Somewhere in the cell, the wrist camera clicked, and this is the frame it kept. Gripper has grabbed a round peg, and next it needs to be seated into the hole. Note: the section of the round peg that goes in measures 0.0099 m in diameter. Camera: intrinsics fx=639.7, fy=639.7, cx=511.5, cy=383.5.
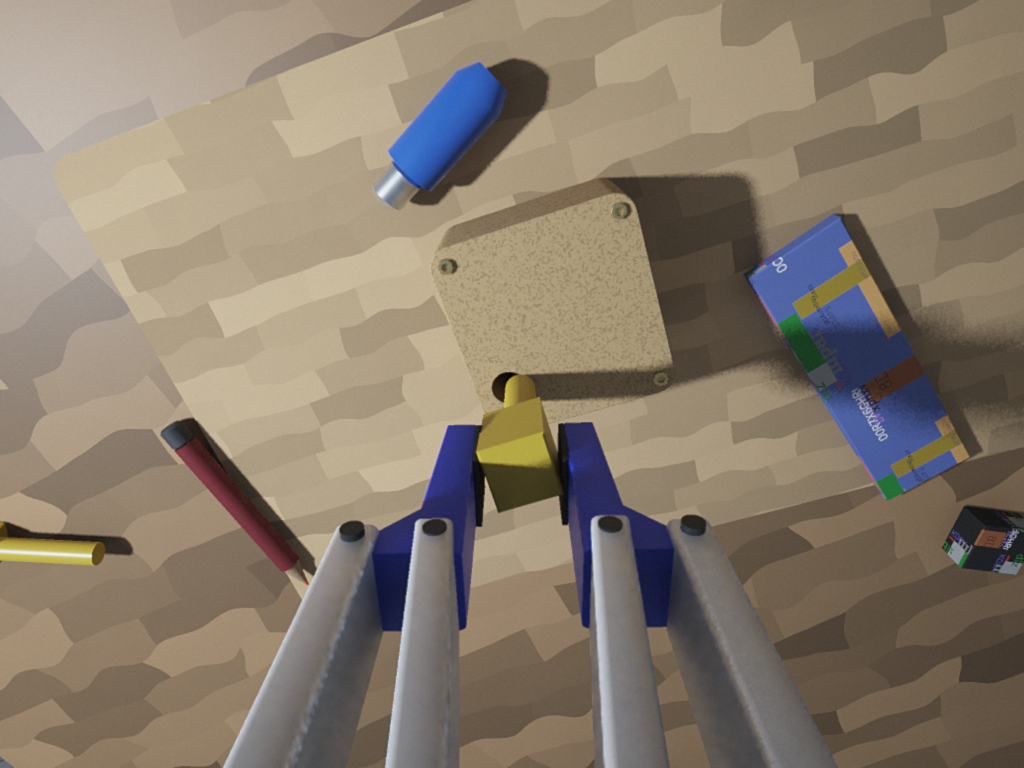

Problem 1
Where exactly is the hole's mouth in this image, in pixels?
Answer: x=509, y=387
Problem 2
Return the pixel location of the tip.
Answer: x=520, y=389
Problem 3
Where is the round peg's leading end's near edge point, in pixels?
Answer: x=520, y=374
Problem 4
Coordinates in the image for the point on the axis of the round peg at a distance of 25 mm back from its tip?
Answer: x=520, y=411
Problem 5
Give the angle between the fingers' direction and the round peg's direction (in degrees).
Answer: 9
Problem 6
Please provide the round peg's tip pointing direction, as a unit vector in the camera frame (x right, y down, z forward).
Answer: [0.01, -0.25, 0.97]
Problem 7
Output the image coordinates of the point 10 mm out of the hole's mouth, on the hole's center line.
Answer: x=508, y=400
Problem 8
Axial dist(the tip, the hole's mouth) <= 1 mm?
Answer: yes
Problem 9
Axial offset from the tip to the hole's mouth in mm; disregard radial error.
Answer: 1.0 mm
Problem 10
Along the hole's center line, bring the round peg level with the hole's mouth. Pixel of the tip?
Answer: x=520, y=387
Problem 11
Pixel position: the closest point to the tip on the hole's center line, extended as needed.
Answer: x=509, y=389
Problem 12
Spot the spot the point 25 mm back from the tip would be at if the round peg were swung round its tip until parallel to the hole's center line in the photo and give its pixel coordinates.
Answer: x=521, y=423
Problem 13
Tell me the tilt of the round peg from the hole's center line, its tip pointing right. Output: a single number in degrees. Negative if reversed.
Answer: 1
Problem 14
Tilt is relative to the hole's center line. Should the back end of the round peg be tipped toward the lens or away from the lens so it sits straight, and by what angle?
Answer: Away from the lens, 10°
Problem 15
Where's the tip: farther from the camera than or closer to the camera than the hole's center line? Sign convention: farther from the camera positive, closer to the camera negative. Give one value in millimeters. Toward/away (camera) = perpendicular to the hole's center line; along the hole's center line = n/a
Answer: 0.0
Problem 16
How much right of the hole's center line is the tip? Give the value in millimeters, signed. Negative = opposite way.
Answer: 3.8
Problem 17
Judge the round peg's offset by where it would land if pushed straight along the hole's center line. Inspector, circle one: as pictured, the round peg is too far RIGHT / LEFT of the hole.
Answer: Right
